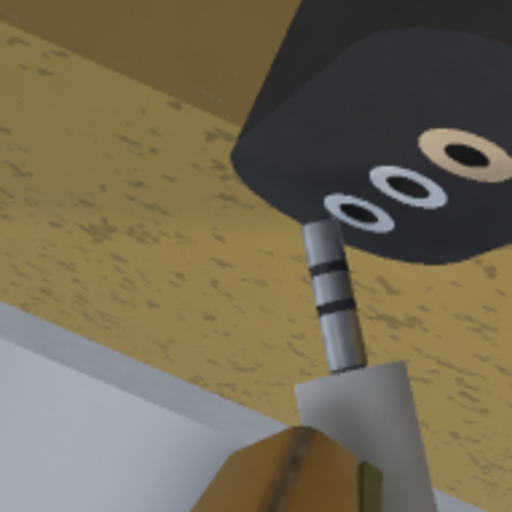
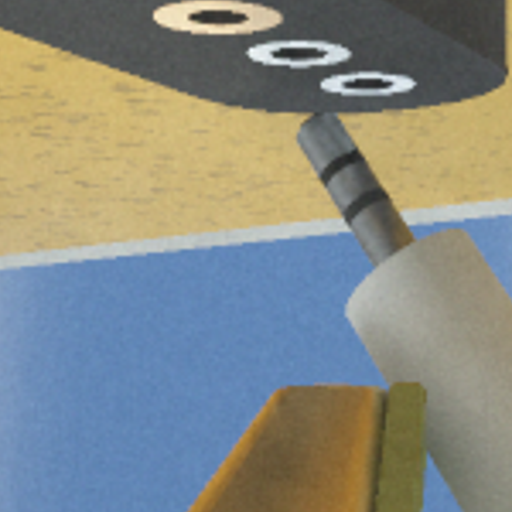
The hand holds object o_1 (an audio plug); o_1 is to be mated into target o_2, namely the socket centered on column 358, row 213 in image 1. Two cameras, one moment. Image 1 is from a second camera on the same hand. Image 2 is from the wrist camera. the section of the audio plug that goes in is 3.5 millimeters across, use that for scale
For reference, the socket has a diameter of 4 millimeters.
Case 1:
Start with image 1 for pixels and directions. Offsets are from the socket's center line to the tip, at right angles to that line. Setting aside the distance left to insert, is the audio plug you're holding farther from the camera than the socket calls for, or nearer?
Nearer
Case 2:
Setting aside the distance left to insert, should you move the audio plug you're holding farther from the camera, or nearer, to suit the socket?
Farther
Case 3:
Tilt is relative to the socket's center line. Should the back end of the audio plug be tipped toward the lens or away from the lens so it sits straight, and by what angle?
Toward the lens, 9°
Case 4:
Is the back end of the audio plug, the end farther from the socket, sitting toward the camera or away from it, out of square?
Away from it
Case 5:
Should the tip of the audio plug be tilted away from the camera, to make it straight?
Yes
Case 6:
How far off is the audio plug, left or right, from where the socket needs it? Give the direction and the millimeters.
3.3 mm left
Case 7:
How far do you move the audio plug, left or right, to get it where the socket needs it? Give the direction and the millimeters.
3.3 mm right
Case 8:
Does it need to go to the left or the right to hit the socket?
right
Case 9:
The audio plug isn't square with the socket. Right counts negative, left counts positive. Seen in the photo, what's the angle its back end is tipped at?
-33°
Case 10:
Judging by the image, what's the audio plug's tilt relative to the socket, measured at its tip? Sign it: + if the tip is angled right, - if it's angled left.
-33°
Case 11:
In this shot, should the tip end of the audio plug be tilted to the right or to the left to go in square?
It should be tilted to the right.
